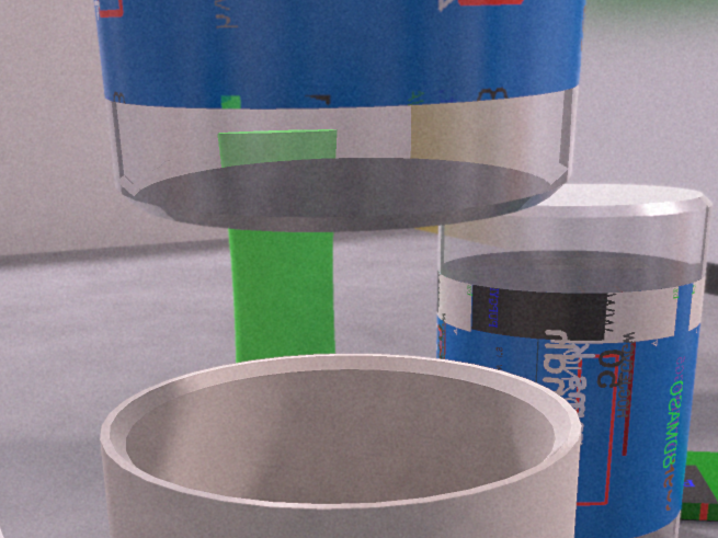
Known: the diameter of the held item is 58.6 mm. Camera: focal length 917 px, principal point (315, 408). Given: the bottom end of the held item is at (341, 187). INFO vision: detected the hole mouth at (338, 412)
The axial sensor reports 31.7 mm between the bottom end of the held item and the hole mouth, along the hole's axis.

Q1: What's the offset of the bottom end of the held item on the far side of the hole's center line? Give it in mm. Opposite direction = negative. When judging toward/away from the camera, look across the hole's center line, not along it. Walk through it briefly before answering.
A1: Lower end at (341, 187), hole at (338, 412)
Gap along the axis ≈ 31.7 mm
Pushed straight in, it lands at (345, 414)
Its miss has a component of 1.7 px closer to the camera
Scale that way ≈ 2.18 px/mm
Offset = 1.7 / 2.18 = 0.8 mm
Answer: -0.8
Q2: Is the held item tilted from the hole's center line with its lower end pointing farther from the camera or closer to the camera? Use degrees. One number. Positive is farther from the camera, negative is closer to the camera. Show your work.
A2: If it were straight, the held item would be seen about 86° from end-on
It's seen about 80° from end-on
Its top leans 86 - 80 = 6° closer to the camera, so its lower end points farther from the camera
Answer: 6
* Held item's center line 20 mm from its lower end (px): (338, 23)
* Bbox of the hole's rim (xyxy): [126, 358, 555, 495]
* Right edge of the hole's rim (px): (550, 408)
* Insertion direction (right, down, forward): [0.03, 0.95, 0.31]
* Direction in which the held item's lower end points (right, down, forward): [0.03, 0.92, 0.39]
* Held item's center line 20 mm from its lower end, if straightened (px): (338, 24)
